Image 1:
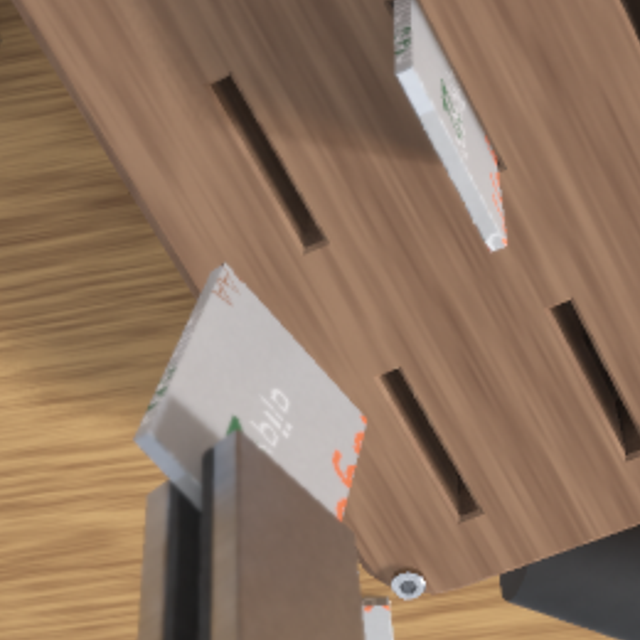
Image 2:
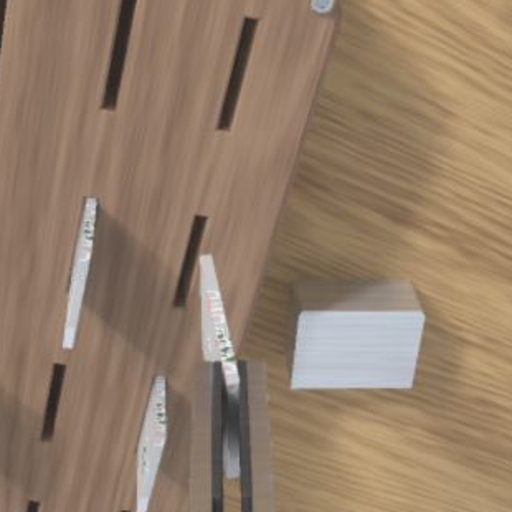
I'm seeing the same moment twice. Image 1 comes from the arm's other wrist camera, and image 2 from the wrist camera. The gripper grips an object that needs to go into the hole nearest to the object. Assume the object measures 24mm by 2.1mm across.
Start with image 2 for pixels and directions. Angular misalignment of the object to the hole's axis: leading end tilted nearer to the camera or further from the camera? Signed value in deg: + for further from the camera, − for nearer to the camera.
-6
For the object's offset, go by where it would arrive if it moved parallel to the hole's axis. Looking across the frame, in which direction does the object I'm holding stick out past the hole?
To the right.
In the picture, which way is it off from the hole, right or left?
right
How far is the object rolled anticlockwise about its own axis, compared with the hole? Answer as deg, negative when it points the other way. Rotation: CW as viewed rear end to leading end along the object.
14
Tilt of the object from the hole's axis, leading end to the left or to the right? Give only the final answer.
left
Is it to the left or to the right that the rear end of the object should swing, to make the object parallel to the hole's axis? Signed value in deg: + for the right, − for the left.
-5
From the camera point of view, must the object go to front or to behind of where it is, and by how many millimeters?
To behind, 9.0 mm
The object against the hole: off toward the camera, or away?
toward the camera
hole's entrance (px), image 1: (268, 165)
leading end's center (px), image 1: (290, 345)
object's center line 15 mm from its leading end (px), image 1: (262, 423)
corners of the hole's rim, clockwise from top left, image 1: (209, 86), (230, 77), (324, 241), (304, 250)
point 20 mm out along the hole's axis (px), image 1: (257, 248)
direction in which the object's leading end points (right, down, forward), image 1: [0.20, -0.41, 0.89]
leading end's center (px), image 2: (206, 302)
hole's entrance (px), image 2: (190, 264)
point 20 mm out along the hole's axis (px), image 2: (193, 320)
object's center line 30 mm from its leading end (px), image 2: (231, 423)
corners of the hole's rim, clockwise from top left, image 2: (195, 216), (208, 218), (184, 309), (172, 307)
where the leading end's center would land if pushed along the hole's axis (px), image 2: (200, 228)
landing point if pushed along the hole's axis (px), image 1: (300, 228)
